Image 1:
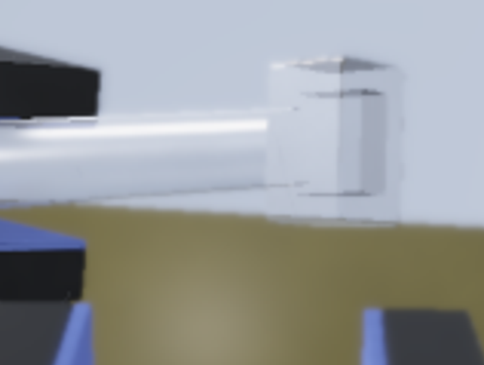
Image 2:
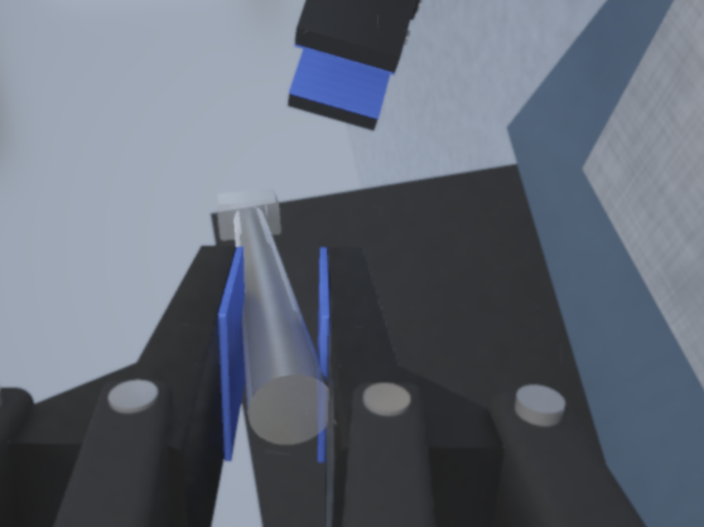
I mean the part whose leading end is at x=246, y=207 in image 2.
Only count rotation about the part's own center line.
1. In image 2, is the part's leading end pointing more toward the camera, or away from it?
Away
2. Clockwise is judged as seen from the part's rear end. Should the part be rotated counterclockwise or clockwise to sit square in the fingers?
Clockwise
